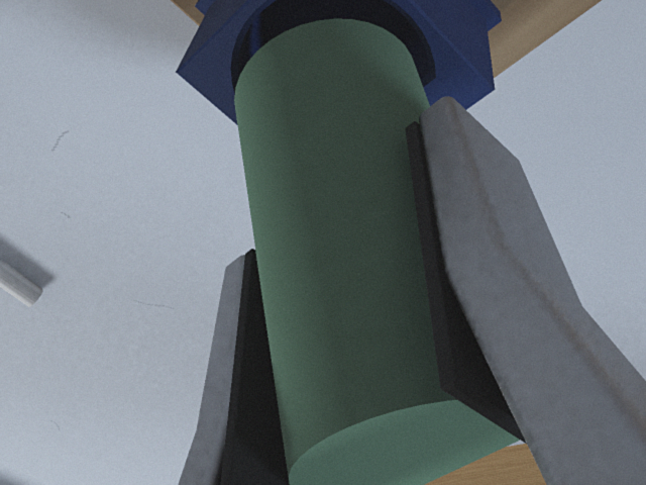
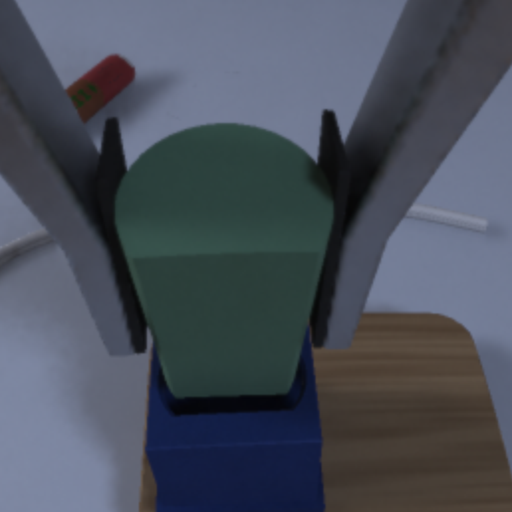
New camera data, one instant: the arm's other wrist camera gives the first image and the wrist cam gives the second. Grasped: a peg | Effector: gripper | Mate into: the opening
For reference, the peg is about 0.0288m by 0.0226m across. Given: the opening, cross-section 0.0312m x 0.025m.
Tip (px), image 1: [326, 95]
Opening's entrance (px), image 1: [332, 81]
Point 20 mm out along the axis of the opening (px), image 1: [318, 152]
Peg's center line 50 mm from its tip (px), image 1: [399, 386]
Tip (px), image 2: [229, 359]
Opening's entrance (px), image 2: [231, 375]
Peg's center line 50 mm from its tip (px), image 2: [225, 235]
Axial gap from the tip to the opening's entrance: 0.5 cm
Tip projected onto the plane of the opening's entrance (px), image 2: [231, 374]
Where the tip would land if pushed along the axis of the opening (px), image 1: [329, 80]

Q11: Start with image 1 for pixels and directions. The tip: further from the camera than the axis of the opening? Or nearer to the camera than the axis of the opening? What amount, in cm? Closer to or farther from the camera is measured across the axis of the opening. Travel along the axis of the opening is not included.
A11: 0.0 cm

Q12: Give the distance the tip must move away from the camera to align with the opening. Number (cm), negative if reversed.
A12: 0.0

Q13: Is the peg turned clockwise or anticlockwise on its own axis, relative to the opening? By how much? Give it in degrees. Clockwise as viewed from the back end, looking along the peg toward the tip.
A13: 0°

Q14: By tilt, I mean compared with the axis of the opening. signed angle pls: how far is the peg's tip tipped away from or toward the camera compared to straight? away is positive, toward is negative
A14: -10°

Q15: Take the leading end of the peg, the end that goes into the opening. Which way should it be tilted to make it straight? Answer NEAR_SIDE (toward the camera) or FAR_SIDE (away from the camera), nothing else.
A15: FAR_SIDE

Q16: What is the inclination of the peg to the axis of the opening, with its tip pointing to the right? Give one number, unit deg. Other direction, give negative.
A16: -18

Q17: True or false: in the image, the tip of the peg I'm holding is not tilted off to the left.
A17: False

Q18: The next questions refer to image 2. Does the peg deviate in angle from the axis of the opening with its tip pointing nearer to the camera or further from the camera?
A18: Further

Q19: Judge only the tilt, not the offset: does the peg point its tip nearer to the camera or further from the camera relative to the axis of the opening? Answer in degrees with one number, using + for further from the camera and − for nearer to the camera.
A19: 20

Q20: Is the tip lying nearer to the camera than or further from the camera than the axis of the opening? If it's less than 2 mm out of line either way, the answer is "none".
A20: none
